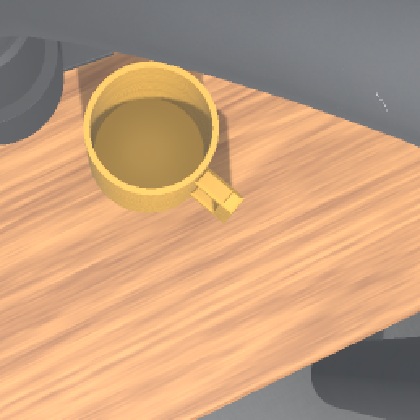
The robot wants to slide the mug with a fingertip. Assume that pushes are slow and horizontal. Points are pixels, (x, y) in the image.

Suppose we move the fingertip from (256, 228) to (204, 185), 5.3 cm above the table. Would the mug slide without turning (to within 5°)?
Yes
